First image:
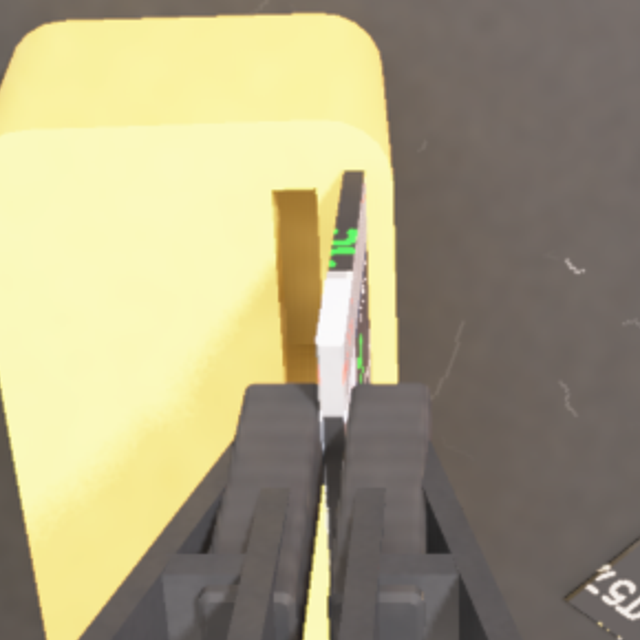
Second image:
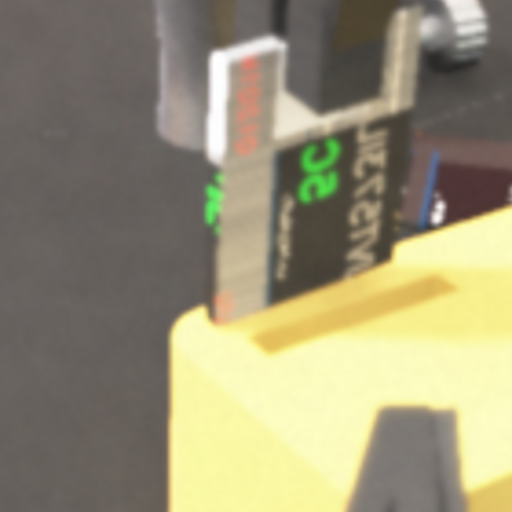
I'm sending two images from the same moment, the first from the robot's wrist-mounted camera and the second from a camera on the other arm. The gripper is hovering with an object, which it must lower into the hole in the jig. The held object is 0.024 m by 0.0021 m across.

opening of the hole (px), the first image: [300, 305]
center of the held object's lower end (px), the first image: [358, 280]
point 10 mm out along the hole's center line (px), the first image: [300, 361]
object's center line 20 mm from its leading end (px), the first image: [345, 390]
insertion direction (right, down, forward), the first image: [-0.08, -0.52, 0.85]
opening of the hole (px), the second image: [356, 313]
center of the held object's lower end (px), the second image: [302, 291]
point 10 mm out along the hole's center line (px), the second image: [362, 232]
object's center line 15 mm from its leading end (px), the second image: [310, 174]
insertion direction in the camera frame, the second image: [-0.05, 0.85, 0.53]
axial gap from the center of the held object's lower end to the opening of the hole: 1 mm
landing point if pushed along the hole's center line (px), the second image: [301, 296]
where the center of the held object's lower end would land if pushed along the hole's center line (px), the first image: [358, 276]
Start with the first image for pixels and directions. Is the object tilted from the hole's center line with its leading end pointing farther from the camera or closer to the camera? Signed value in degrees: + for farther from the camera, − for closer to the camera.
+3
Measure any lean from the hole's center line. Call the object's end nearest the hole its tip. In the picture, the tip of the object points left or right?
right
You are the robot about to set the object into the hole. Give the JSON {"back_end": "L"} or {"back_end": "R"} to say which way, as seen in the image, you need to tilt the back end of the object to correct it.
{"back_end": "R"}
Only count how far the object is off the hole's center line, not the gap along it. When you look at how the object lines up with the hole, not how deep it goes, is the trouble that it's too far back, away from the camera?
No
